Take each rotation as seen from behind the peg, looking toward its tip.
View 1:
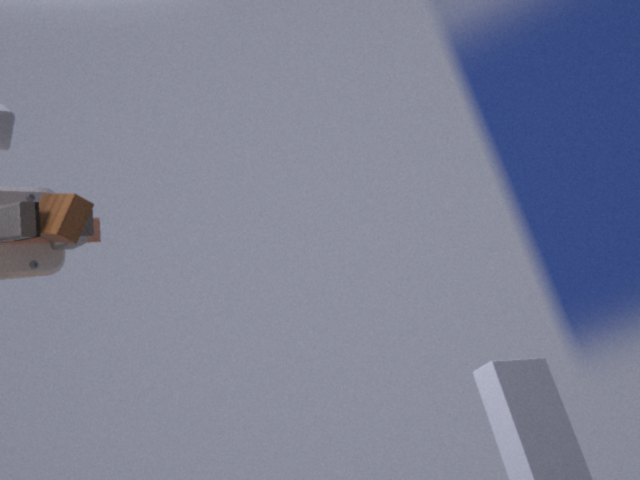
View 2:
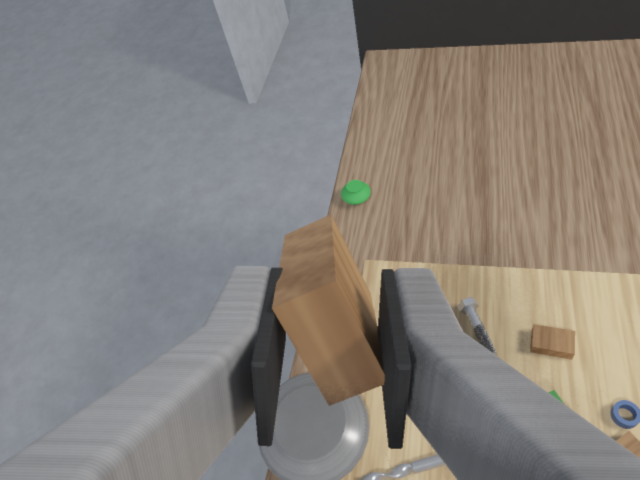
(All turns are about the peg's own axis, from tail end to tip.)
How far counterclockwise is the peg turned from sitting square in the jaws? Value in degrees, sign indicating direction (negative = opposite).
26
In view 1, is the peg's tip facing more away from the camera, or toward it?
toward
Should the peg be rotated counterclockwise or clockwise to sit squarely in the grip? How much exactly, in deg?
26 degrees clockwise
